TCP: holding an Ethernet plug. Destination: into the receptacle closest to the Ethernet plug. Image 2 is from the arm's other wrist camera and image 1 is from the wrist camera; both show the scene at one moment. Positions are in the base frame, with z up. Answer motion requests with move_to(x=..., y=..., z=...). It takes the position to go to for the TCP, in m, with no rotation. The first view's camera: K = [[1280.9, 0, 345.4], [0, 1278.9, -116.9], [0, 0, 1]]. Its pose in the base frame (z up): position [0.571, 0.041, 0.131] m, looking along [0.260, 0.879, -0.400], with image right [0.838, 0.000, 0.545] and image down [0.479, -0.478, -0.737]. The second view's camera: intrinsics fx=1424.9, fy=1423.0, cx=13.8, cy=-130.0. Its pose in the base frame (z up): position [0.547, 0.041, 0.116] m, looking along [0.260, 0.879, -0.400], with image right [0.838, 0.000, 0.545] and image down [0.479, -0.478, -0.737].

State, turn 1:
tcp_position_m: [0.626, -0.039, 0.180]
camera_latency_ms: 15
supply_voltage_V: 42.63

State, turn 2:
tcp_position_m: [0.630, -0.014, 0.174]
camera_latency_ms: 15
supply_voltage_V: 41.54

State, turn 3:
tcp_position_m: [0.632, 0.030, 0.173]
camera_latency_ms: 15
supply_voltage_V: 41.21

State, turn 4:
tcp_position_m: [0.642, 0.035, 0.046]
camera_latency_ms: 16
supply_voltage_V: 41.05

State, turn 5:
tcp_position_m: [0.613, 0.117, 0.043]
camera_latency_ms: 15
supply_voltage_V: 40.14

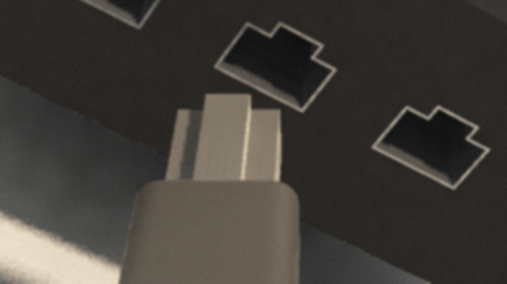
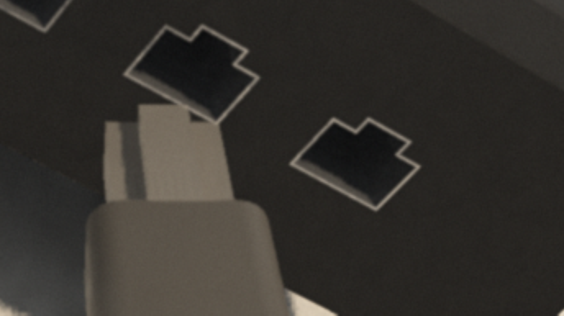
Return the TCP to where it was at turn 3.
move_to(x=0.632, y=0.030, z=0.173)
